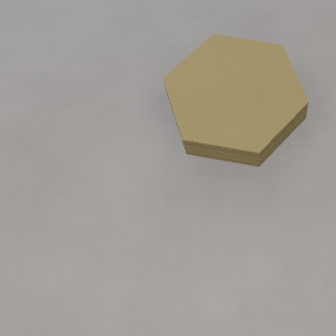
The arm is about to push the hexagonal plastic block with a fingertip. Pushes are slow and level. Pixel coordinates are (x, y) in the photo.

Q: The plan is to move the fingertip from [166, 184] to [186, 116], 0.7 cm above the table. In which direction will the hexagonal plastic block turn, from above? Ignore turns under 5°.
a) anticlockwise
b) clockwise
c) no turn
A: b

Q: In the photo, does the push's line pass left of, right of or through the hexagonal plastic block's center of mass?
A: Left of it
